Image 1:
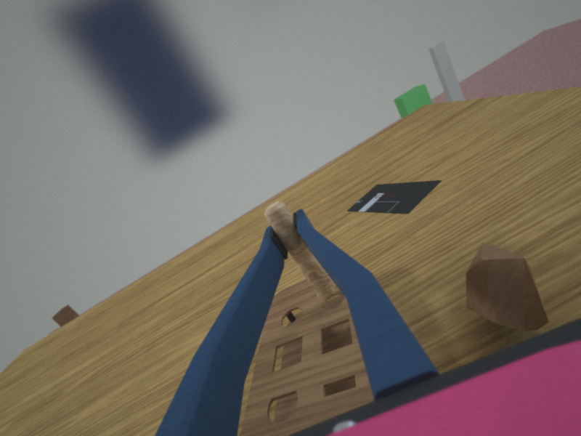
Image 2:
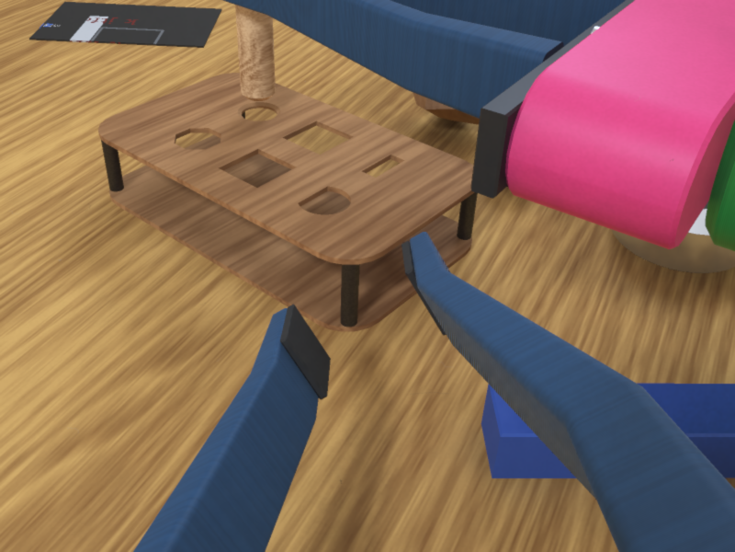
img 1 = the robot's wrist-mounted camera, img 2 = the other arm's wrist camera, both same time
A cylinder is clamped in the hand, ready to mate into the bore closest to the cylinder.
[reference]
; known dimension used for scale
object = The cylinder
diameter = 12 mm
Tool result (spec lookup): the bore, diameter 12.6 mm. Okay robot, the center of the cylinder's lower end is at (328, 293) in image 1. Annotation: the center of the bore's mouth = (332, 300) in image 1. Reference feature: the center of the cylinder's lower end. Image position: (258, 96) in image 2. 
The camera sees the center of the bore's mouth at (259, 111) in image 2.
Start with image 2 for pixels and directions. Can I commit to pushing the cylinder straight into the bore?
Yes. It's lined up and straight, so slide it straight in.
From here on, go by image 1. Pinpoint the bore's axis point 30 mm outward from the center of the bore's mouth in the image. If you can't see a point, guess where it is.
(308, 261)
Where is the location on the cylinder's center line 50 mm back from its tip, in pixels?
(284, 225)
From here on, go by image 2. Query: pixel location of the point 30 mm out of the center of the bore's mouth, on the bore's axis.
(255, 28)
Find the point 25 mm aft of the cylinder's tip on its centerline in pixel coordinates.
(254, 26)
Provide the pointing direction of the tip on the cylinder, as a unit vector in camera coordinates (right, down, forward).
[-0.03, 0.80, 0.60]
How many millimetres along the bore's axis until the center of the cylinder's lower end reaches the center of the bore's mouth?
5.8 mm
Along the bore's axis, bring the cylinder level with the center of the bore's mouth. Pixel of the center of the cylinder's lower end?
(259, 111)
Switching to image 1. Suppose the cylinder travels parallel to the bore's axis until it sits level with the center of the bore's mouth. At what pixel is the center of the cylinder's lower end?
(332, 300)
